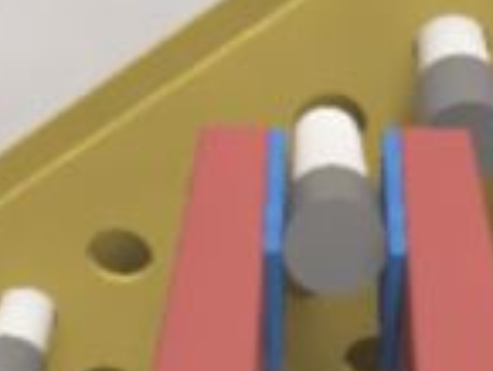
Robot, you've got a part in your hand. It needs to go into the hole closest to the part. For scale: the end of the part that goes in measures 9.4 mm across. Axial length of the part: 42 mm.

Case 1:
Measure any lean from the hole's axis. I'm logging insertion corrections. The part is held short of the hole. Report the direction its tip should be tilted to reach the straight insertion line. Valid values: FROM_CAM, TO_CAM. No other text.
TO_CAM
